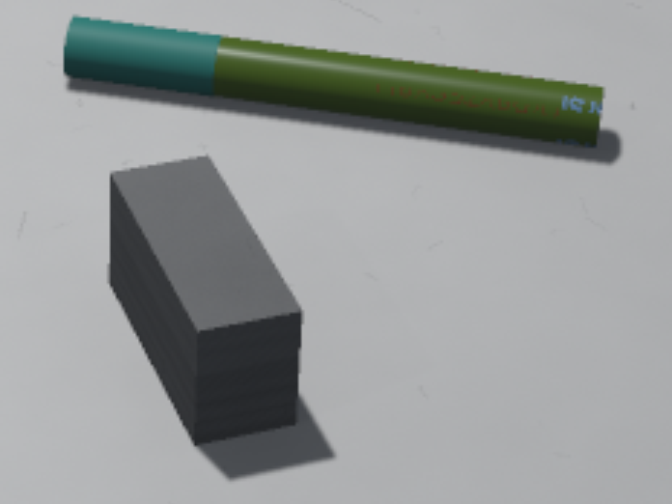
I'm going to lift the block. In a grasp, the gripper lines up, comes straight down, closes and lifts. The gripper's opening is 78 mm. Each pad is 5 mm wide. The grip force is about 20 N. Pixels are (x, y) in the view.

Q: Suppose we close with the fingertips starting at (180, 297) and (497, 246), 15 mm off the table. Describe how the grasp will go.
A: A finger hits the block on the way in.
